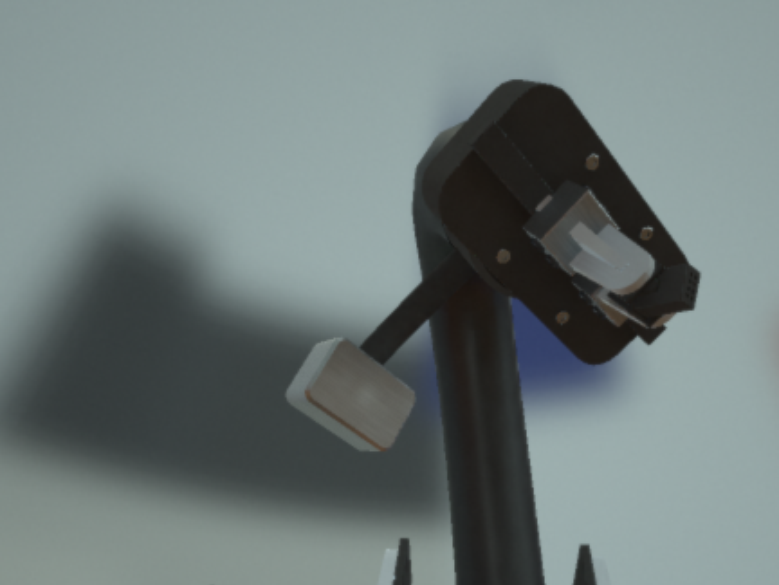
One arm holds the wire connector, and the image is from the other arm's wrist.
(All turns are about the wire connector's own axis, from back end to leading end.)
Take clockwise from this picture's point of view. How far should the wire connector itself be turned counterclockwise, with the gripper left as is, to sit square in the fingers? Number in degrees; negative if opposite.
-14
